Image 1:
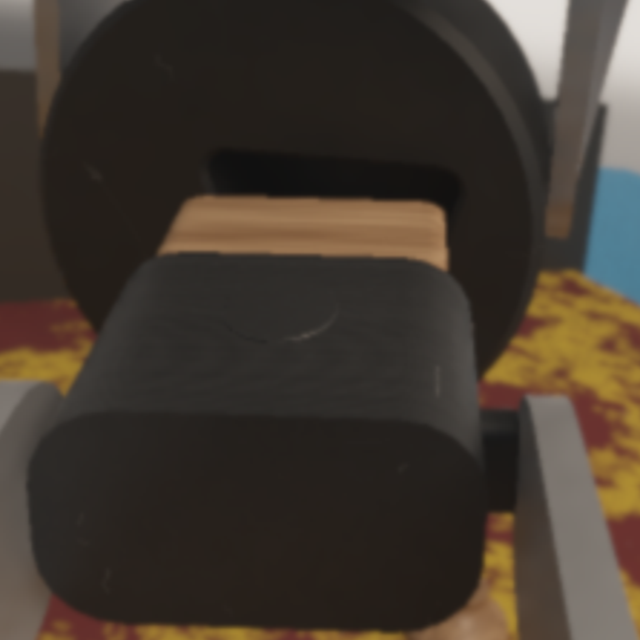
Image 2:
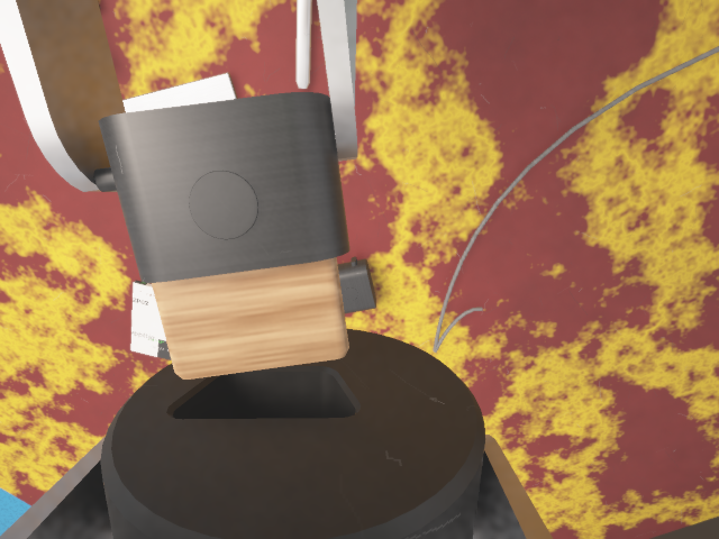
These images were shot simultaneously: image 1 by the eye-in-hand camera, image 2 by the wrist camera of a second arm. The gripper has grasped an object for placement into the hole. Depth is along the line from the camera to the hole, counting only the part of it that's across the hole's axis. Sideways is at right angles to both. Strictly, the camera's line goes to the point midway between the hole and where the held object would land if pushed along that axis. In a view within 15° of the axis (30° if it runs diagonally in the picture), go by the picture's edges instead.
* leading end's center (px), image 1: [313, 253]
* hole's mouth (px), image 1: [329, 225]
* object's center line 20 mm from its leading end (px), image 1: [295, 341]
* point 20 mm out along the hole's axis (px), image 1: [290, 296]
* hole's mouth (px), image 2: [271, 389]
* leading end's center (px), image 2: [270, 352]
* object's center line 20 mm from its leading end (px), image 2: [252, 260]
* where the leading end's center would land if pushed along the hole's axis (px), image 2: [271, 389]
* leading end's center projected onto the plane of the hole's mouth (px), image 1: [329, 225]
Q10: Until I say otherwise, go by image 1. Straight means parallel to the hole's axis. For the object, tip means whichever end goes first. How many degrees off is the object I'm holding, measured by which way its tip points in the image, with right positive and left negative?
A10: -8°
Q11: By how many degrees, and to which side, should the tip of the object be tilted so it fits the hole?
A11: 8° to the right
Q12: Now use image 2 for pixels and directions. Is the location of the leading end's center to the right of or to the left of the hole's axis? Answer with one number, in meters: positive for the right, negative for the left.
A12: 0.0000
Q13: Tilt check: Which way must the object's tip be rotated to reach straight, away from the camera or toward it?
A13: The tip must be rotated 3° away from the camera.
